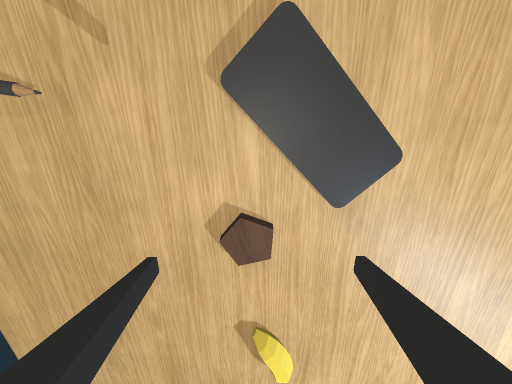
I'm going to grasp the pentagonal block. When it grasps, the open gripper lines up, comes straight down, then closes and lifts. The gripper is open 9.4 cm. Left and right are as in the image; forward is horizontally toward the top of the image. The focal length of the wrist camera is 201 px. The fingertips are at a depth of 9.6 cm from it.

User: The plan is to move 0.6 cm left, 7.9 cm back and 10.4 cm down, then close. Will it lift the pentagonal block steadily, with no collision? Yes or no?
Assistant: No

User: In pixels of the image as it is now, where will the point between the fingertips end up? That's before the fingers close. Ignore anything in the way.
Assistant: [250, 260]

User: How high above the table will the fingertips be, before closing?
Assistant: 0.3 cm
